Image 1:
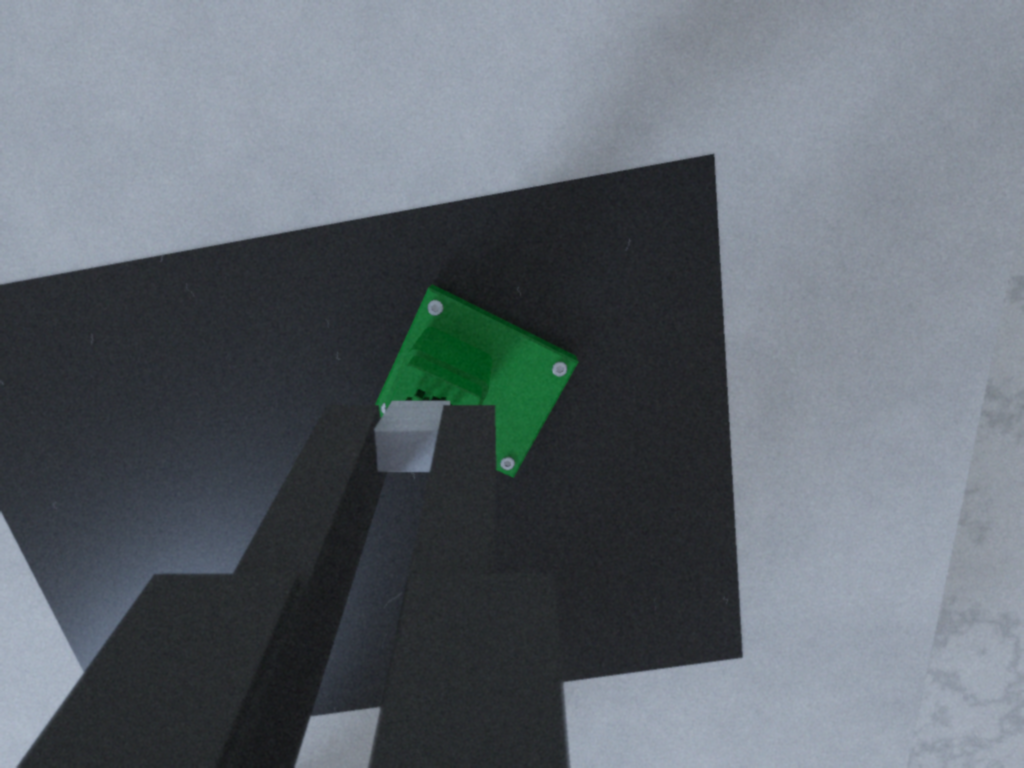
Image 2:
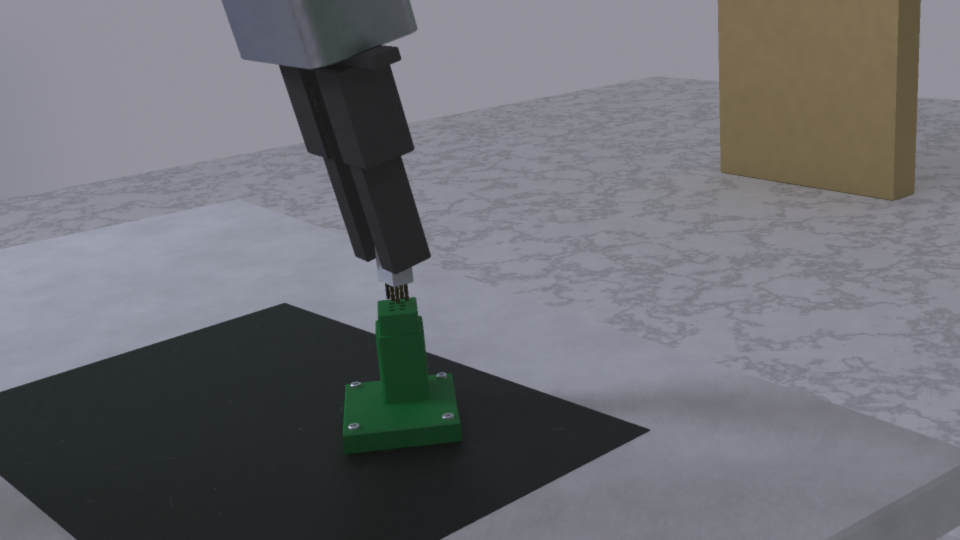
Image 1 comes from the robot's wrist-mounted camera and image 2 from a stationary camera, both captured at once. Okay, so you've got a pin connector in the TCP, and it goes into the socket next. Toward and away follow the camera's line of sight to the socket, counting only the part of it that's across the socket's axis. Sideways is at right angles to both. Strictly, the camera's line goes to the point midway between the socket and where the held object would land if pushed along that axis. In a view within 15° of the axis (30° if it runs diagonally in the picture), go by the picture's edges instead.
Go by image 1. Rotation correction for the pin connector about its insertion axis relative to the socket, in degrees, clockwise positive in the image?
+27
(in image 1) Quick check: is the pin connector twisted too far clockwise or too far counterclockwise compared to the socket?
counterclockwise
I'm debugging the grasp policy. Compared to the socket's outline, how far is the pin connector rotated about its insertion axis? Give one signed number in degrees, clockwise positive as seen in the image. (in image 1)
-27°
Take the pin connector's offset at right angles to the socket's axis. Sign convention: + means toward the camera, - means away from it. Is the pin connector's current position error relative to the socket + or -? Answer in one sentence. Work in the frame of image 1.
The error is +.
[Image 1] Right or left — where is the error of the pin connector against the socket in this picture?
Left
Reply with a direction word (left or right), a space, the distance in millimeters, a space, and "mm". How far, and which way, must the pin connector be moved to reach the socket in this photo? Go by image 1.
right 1 mm
